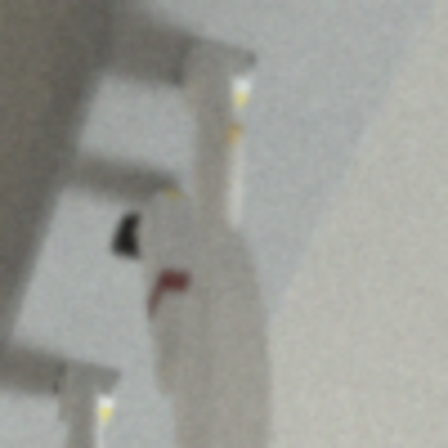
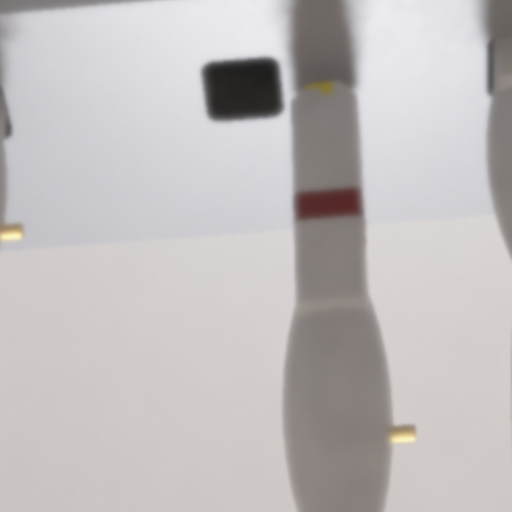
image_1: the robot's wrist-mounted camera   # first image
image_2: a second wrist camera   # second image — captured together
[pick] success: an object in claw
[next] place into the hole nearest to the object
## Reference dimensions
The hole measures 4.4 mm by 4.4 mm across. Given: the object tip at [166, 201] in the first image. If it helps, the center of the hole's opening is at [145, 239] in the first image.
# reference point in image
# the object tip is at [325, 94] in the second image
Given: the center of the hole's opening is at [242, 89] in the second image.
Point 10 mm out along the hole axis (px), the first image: [143, 333]
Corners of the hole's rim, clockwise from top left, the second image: [203, 64], [276, 58], [281, 114], [210, 120]
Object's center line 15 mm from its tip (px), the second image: [332, 290]
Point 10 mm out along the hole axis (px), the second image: [242, 202]
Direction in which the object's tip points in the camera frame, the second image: [0.04, -0.84, 0.53]
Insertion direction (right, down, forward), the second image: [0.05, -0.78, 0.62]
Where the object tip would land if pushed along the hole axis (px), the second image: [324, 84]
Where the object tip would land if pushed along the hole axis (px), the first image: [166, 192]
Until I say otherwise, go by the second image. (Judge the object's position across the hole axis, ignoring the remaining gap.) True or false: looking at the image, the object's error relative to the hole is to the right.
True
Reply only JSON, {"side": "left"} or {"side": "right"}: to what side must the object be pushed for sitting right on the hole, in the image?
{"side": "left"}
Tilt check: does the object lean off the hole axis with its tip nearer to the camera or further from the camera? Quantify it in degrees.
6.4° nearer
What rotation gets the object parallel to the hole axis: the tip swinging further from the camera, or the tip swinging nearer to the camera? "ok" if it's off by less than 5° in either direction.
Further
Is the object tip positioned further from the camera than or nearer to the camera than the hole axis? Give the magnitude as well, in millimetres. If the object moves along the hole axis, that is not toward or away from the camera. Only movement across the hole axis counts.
0.2 mm nearer
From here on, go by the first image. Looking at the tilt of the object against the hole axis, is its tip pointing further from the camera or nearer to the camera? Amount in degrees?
1.8° nearer
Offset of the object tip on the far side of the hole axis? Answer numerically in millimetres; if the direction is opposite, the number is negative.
-4.7
